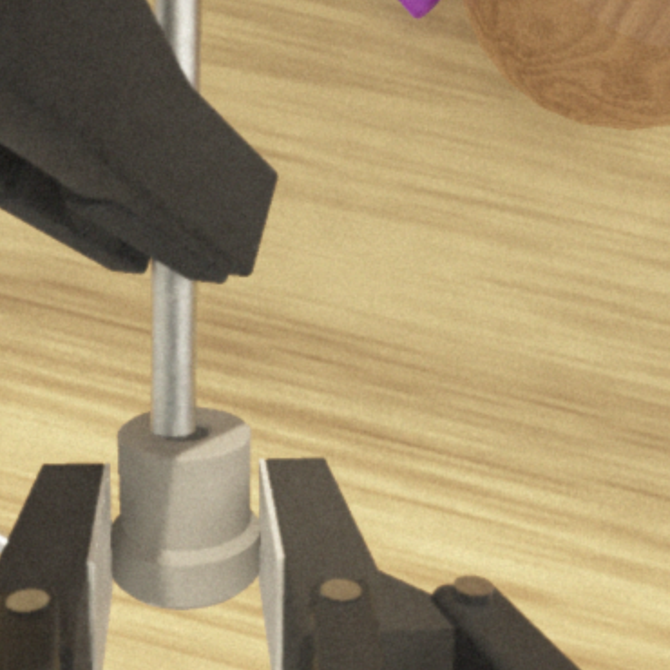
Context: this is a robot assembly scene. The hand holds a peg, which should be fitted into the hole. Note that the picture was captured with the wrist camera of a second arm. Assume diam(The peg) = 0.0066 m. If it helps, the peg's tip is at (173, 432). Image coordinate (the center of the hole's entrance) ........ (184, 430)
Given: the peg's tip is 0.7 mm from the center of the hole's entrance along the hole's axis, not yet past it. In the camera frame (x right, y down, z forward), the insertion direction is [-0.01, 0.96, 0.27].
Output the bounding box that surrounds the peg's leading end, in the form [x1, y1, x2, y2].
[154, 427, 192, 438]
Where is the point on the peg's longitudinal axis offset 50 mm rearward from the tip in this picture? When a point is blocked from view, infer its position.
(176, 84)
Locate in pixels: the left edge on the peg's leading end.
(154, 433)
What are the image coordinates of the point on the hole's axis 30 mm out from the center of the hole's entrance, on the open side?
(181, 232)
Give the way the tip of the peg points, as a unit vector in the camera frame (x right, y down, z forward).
[-0.02, 0.99, 0.15]
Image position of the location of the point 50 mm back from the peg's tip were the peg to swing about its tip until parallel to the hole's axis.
(167, 85)
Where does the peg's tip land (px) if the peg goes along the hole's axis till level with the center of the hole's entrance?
(173, 437)
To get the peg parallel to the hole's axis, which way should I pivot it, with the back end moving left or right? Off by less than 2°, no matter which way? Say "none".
none
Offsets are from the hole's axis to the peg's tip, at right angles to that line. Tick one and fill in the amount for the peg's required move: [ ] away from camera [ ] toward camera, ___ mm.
Away from camera, 3 mm
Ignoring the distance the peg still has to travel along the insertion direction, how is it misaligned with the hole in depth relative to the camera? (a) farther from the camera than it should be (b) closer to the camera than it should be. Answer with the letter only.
b
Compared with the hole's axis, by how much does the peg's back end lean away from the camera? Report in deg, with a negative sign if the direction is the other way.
7
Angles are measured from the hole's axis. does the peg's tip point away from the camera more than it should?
no
